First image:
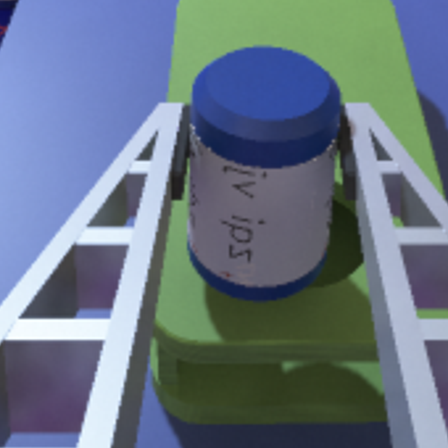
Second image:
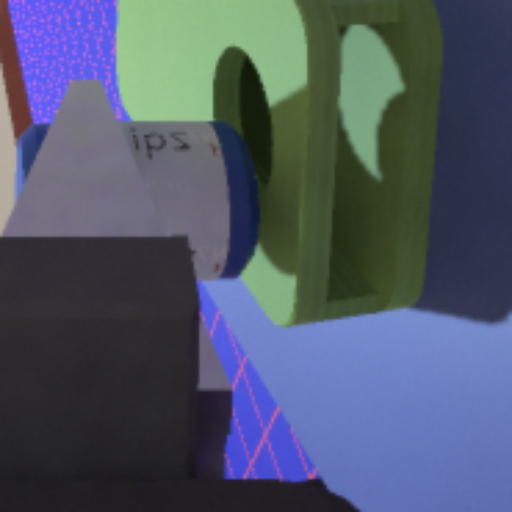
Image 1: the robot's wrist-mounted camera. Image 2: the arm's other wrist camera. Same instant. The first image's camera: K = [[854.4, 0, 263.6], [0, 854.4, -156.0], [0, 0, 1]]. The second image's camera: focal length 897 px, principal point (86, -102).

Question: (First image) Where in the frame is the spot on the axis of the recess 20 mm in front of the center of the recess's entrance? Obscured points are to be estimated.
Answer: (309, 139)
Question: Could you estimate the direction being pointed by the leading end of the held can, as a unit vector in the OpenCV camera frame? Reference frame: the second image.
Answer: [0.99, 0.02, 0.13]
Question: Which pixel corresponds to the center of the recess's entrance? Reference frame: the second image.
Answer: (240, 121)
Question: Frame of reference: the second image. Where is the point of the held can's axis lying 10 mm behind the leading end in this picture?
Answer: (174, 199)
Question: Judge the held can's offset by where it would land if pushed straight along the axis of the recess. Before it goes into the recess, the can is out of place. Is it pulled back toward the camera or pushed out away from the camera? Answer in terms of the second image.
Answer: Pulled back
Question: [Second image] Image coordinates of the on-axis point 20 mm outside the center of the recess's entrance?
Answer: (117, 133)
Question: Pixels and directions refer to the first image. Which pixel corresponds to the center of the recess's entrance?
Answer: (304, 226)
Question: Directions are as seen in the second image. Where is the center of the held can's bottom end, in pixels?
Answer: (239, 197)
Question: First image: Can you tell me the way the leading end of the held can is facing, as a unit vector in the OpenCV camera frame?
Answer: [-0.05, 0.94, 0.33]
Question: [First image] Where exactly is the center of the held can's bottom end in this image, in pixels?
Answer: (256, 252)
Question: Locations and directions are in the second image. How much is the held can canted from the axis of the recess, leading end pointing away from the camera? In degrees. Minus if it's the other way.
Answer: -5
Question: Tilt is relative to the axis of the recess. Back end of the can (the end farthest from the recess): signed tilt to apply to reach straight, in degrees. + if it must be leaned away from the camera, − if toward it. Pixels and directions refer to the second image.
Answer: -5°
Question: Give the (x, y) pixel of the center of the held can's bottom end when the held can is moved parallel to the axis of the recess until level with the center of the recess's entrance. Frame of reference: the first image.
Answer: (256, 266)
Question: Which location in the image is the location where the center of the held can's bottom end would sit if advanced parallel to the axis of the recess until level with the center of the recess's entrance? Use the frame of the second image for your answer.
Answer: (258, 194)
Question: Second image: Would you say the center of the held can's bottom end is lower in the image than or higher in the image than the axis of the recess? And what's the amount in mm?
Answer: lower, 11 mm
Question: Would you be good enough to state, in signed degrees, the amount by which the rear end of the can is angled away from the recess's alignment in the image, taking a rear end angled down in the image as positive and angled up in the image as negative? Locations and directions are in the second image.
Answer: -5°
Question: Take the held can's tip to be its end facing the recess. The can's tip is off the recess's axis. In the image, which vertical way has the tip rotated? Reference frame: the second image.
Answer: Down
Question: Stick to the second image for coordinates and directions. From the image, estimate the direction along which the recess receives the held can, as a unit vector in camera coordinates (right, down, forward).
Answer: [0.97, -0.04, 0.23]
